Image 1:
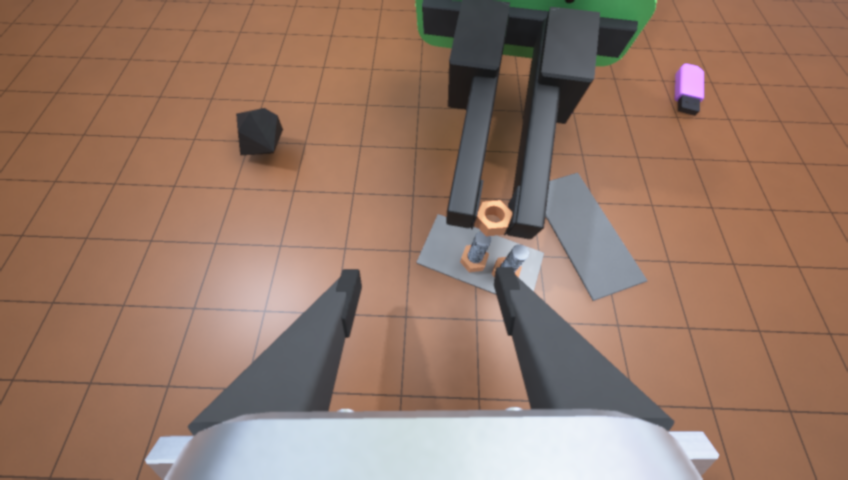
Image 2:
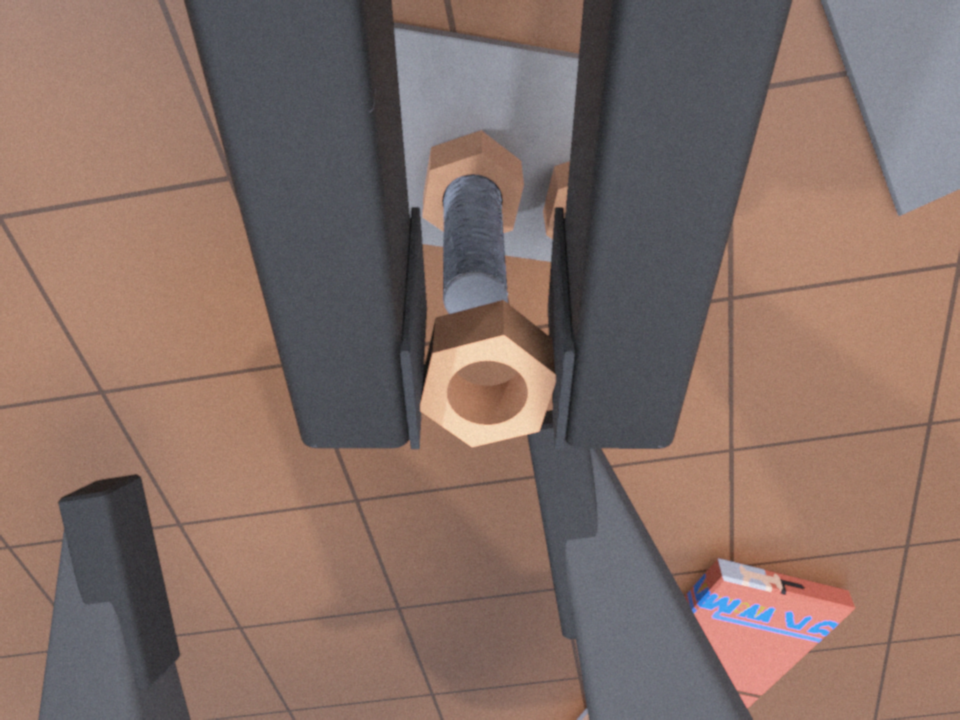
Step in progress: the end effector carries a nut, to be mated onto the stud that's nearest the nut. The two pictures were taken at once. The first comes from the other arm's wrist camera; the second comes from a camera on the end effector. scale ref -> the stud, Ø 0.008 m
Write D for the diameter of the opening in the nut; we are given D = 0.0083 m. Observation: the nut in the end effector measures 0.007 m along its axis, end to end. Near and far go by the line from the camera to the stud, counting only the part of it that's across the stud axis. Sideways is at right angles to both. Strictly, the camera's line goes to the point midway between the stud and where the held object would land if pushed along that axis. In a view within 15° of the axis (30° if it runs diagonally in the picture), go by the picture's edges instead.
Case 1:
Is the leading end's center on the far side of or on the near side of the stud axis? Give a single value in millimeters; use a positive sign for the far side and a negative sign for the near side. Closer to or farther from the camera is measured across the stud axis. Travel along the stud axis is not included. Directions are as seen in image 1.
2
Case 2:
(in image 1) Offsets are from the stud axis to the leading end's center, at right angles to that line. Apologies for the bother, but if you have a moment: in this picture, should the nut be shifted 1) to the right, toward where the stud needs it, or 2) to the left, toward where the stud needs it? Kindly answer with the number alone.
2
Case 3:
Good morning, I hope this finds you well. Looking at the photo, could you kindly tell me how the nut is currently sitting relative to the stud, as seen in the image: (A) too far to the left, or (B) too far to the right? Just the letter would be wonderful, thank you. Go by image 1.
B
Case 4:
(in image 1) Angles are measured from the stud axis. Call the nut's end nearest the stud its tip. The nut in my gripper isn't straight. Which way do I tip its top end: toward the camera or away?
Toward the camera.
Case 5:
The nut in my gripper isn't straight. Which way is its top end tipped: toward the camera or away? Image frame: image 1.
Away from the camera.
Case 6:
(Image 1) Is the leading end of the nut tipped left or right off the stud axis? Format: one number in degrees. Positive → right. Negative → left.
3
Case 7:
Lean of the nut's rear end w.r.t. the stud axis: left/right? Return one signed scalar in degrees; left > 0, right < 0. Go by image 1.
3
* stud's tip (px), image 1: [483, 238]
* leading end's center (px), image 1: [491, 222]
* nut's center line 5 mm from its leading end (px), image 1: [493, 216]
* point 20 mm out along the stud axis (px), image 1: [492, 217]
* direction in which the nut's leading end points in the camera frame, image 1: [-0.01, 0.49, 0.87]
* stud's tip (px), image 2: [475, 300]
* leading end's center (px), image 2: [487, 354]
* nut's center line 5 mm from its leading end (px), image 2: [487, 382]
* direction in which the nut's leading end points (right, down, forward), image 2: [0.01, -0.59, 0.81]
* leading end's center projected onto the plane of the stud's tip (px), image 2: [484, 287]
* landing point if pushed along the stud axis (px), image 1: [486, 235]
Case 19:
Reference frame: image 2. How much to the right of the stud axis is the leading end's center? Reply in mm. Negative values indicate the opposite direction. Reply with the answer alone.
1
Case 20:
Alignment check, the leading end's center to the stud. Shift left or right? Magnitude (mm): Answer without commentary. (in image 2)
1 mm left
